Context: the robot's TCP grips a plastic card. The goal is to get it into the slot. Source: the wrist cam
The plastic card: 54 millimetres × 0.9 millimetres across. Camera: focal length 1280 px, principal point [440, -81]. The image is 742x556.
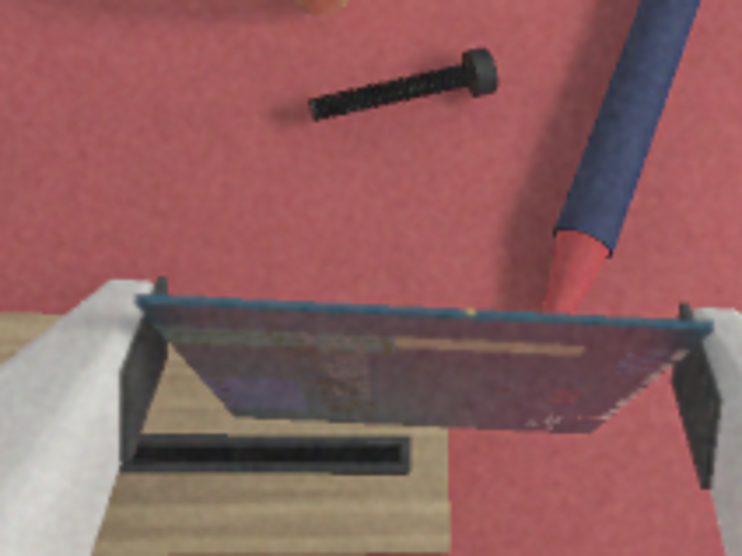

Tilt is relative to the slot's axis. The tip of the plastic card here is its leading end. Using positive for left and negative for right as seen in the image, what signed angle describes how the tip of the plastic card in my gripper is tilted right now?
-8°
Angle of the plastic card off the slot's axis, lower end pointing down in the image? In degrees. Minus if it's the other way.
-1
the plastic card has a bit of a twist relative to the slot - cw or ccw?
cw
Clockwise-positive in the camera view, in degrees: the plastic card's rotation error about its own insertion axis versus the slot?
3°
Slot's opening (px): [242, 453]
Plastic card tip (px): [412, 423]
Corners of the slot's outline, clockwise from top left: [79, 446], [399, 447], [399, 460], [77, 460]
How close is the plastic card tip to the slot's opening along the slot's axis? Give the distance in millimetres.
Unclear when looking along the axis: about 20 to 46 mm. A side view would help.
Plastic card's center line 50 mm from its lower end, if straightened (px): [473, 363]
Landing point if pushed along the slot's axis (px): [384, 451]
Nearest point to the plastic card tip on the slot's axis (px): [249, 425]
